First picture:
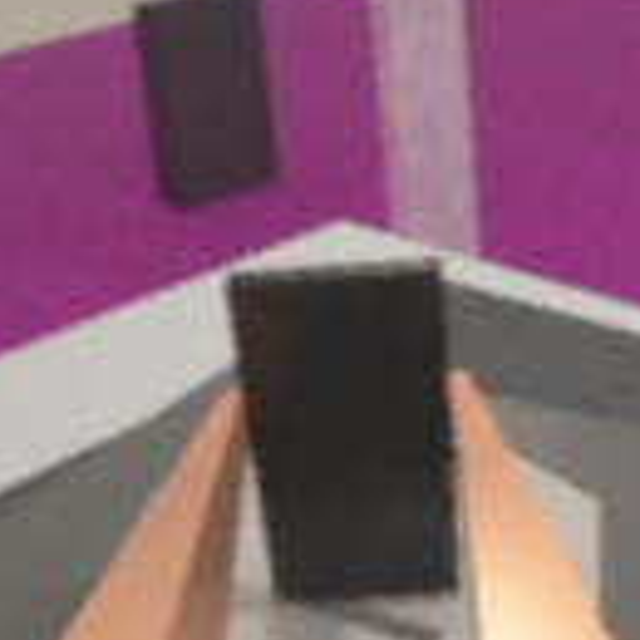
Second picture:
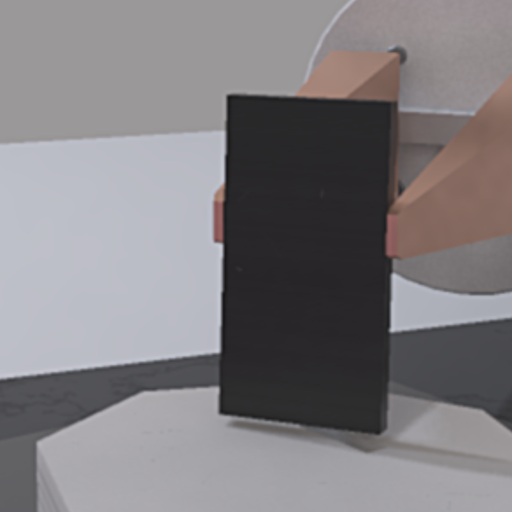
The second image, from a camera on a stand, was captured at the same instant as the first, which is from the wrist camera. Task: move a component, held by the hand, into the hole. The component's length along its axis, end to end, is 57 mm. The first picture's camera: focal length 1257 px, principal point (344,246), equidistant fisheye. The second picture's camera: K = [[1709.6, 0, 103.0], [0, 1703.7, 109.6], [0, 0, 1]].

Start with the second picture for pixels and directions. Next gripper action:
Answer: Tilt the component's back end 5° nearer to the camera, pivoting on its lower end. Roll it 32° clockwise, as seen from its back end. Shift the component 3 mm to the right and 3 mm further from the camera. Then guide it straight in.
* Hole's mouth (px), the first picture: (355,614)
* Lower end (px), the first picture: (368,591)
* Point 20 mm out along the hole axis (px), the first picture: (343,509)
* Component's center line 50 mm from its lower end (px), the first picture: (338,317)
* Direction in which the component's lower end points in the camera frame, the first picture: [0.09, 0.90, 0.43]
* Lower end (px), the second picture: (301,422)
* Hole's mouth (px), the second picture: (319,427)
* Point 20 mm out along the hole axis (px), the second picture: (320,317)
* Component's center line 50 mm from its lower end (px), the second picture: (309,139)
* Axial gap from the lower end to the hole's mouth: 2 mm
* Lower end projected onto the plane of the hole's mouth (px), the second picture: (301,431)
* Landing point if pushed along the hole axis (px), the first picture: (369,599)
